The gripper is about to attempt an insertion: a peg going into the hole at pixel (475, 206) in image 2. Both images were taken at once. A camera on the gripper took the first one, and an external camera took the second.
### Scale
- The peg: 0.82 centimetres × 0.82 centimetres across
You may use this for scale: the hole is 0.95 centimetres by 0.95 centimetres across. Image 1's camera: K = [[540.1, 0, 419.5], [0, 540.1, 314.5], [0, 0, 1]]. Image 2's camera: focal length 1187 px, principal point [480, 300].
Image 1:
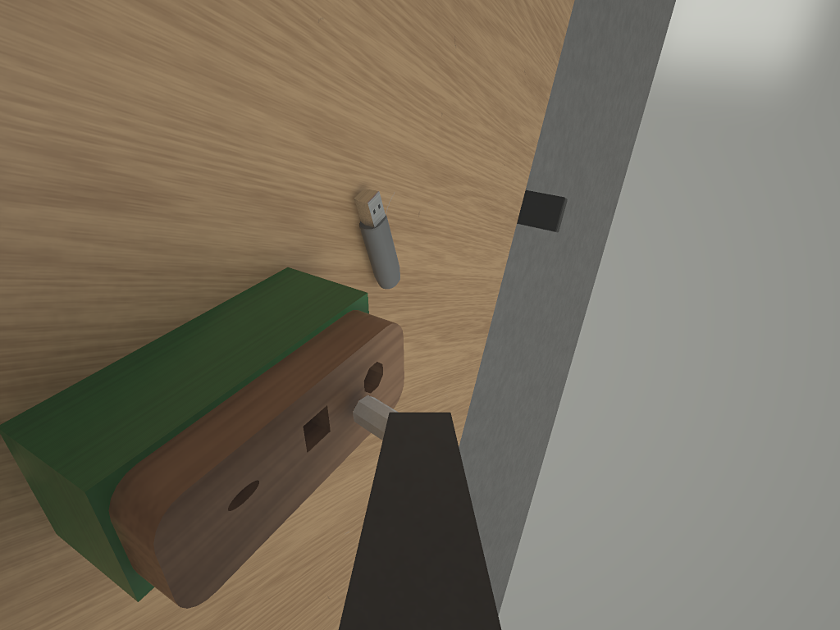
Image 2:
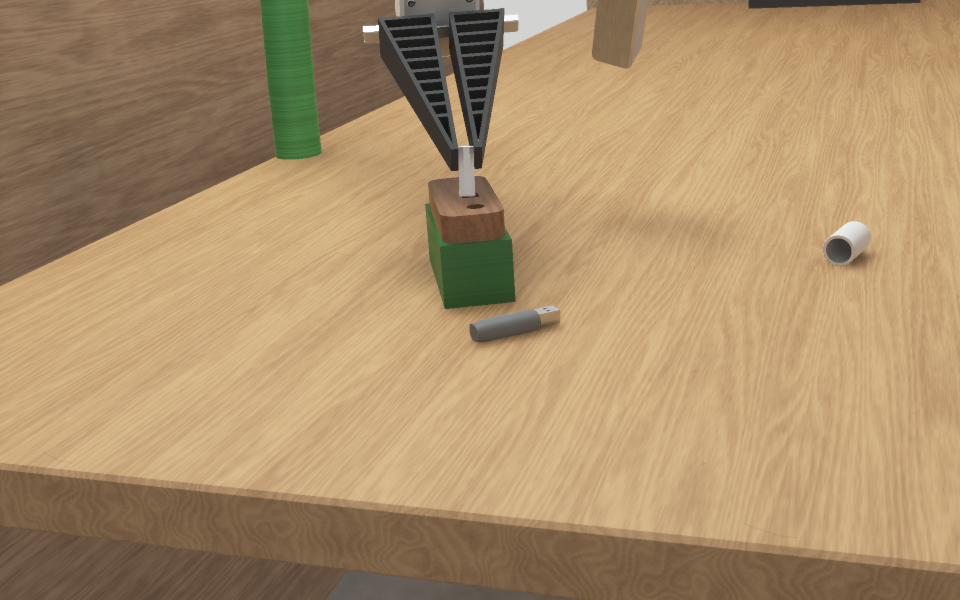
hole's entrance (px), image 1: [373, 377]
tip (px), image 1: [363, 408]
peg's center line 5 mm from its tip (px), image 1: [375, 416]
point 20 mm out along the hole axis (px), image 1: [431, 401]
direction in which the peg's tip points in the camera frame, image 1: [-0.73, -0.32, 0.61]
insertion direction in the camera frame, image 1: [-0.85, -0.28, 0.45]
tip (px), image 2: [467, 196]
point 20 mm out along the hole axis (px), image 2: [473, 169]
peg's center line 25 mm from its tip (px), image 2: [465, 149]
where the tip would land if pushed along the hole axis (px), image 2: [467, 202]
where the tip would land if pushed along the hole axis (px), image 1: [353, 404]
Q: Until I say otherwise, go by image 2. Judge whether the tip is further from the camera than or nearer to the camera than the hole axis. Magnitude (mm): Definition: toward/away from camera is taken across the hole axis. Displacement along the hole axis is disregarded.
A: further, 9.7 mm
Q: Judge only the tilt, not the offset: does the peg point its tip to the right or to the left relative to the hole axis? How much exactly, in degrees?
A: left, 2 degrees
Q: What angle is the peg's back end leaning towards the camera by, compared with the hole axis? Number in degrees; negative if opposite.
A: -12
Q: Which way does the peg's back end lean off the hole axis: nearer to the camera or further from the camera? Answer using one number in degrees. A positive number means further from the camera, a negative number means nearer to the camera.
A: +12
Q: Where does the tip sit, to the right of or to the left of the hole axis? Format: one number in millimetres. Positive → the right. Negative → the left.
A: -4.0
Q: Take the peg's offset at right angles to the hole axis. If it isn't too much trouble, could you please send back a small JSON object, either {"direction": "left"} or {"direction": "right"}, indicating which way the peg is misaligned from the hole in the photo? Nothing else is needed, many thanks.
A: {"direction": "left"}
